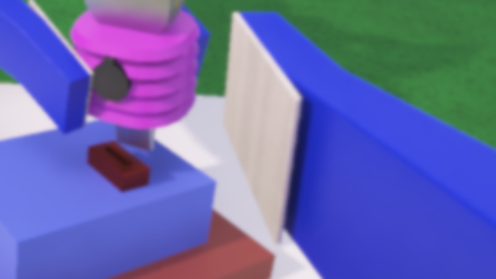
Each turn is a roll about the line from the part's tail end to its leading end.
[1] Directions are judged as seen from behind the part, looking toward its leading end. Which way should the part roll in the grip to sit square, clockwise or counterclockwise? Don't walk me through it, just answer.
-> Clockwise
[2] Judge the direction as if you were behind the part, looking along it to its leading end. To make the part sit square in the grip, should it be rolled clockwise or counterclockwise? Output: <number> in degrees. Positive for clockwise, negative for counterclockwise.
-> +30
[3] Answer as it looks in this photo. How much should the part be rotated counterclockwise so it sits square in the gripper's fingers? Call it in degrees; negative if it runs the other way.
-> -30
